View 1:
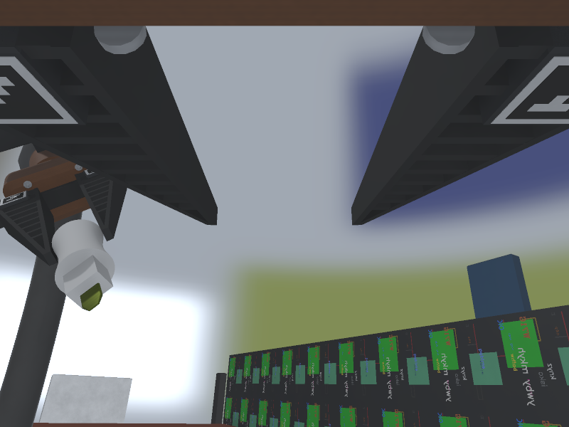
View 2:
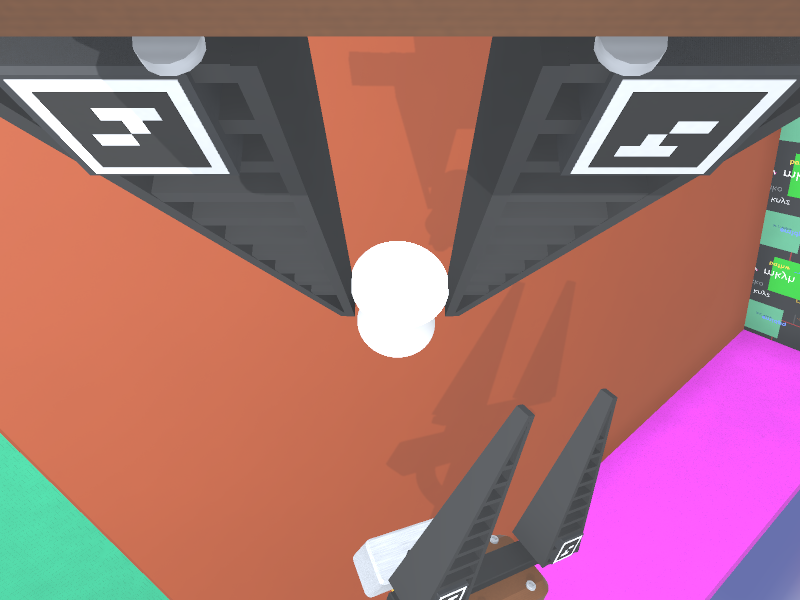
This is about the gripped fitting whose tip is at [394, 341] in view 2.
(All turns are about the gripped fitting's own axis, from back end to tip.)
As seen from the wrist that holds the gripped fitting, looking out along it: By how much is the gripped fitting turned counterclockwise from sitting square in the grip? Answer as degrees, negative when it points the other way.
-15
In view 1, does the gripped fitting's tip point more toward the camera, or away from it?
toward
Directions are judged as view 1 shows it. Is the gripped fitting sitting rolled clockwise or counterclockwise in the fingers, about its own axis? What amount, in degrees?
counterclockwise, 15°
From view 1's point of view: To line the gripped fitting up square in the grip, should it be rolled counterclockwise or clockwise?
clockwise
